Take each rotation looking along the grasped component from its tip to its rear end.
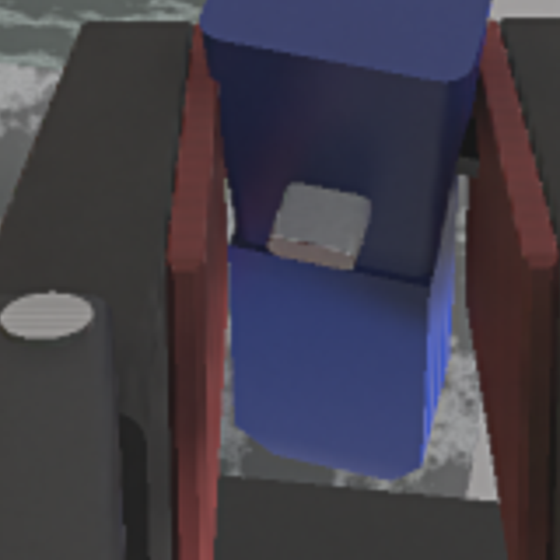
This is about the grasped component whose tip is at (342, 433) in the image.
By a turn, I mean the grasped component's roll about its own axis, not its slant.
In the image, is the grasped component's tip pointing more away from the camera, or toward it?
away
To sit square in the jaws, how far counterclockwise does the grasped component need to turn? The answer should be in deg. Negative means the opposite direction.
-15
